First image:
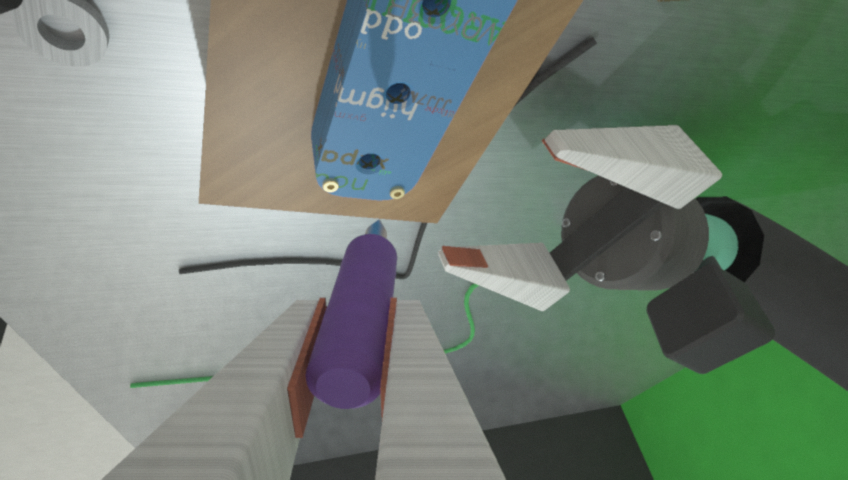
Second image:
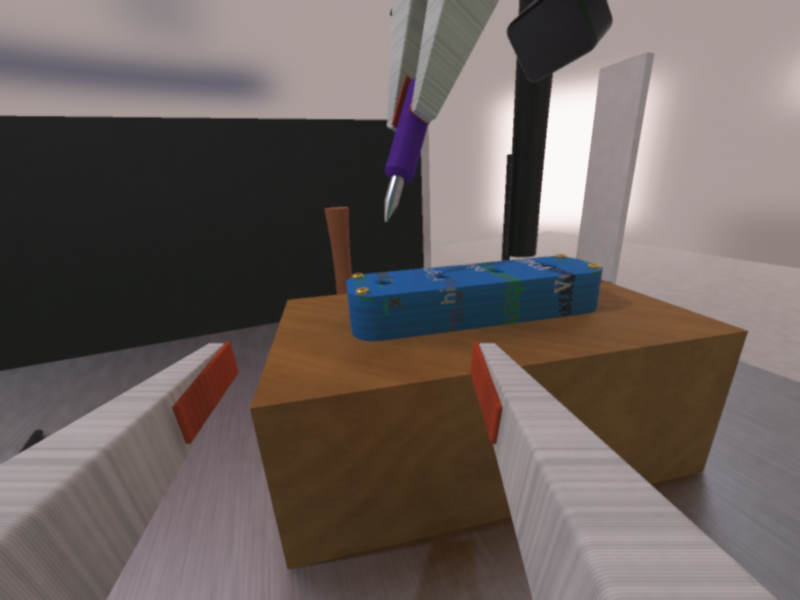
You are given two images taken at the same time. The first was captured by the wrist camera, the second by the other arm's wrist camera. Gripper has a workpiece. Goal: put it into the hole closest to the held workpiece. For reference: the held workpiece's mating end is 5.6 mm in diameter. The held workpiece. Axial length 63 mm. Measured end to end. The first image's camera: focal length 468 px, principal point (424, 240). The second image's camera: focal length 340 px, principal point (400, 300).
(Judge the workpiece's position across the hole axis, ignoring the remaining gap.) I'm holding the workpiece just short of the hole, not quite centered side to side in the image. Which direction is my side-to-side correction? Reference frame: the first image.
Rightward.
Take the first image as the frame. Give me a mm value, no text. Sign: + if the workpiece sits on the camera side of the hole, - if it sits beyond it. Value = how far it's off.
3.0
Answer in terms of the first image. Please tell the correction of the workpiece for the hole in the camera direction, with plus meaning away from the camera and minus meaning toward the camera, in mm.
+3.0 mm
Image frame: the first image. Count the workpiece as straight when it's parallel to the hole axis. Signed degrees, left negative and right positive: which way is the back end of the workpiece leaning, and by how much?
-9°
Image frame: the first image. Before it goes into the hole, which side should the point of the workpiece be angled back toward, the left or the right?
It should be angled back toward the left.
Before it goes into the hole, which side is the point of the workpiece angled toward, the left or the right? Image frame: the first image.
It's angled toward the right.
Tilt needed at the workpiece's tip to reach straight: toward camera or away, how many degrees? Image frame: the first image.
Toward, 30°
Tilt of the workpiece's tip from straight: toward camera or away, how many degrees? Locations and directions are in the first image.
Away, 30°
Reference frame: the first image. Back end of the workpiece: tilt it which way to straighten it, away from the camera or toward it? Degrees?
Away from the camera, 30°
